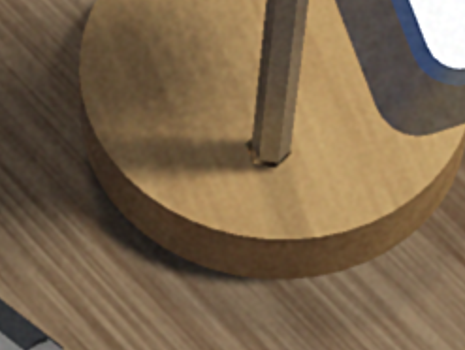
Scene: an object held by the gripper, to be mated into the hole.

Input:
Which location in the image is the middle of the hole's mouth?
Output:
[268, 148]
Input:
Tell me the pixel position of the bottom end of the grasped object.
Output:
[270, 148]
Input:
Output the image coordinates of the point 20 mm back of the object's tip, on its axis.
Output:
[278, 81]
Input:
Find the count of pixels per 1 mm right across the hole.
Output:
6.1
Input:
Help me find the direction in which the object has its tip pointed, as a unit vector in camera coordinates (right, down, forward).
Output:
[-0.02, 0.62, 0.79]
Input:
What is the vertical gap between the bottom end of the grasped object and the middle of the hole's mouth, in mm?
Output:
2
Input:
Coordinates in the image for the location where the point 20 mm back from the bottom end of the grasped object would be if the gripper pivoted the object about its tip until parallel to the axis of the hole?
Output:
[276, 81]
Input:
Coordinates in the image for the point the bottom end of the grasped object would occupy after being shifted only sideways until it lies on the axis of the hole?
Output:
[268, 142]
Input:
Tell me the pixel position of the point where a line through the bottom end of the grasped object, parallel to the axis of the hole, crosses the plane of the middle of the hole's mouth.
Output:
[270, 154]
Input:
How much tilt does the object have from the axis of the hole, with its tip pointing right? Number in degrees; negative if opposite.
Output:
-1
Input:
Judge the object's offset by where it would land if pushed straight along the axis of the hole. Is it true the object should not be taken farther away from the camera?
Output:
No
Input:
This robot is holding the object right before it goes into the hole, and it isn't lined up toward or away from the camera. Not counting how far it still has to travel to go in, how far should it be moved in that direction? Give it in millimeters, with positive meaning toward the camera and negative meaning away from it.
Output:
-1 mm
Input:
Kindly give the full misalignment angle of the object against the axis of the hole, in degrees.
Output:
1
